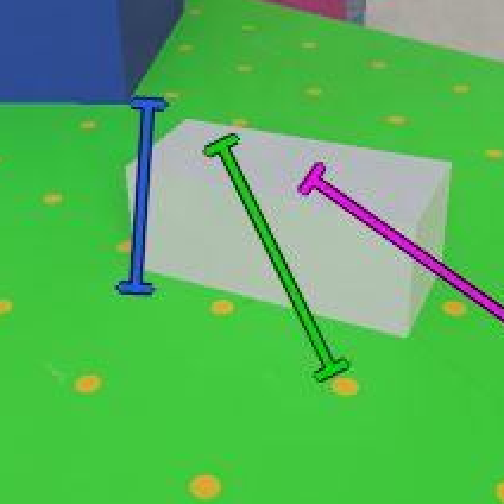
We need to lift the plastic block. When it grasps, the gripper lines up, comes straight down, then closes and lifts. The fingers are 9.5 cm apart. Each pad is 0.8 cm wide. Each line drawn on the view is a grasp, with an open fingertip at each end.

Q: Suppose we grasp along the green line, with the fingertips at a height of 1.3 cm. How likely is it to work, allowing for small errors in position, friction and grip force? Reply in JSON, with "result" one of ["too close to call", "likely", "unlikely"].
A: {"result": "likely"}
